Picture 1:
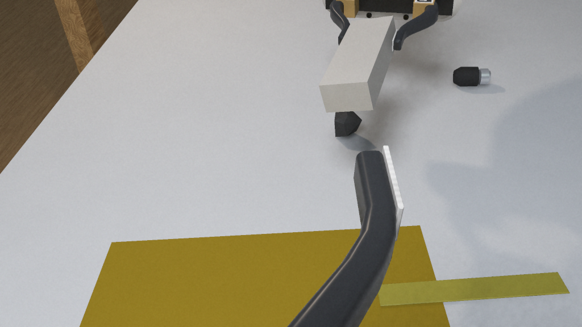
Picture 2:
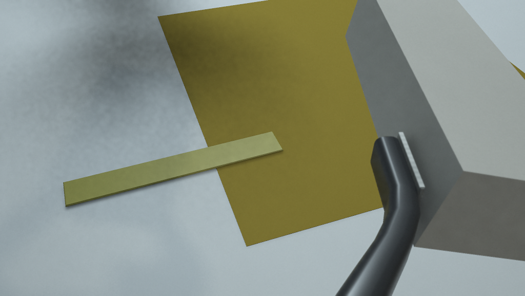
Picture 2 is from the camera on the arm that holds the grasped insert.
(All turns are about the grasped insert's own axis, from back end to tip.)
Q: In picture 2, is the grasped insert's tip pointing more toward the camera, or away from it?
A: Away
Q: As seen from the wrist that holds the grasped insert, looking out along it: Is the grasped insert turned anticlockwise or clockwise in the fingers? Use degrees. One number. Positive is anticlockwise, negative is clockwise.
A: -11
